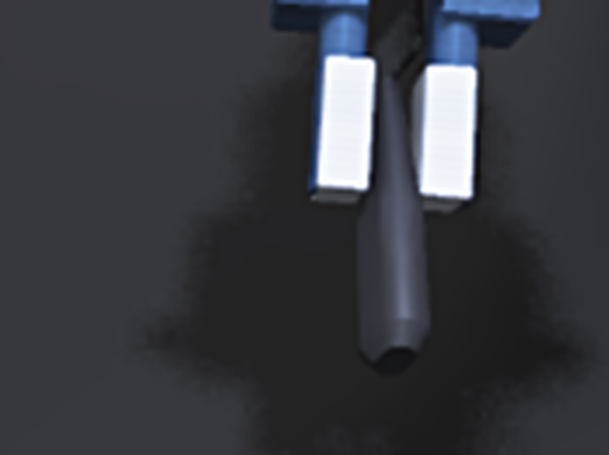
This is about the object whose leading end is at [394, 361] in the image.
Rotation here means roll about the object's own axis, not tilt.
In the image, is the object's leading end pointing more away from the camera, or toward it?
Toward
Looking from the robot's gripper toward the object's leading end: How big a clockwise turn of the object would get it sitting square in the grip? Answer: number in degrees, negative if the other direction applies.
25.0
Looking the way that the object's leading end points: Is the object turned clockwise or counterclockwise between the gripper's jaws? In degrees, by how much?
25.0 degrees counterclockwise
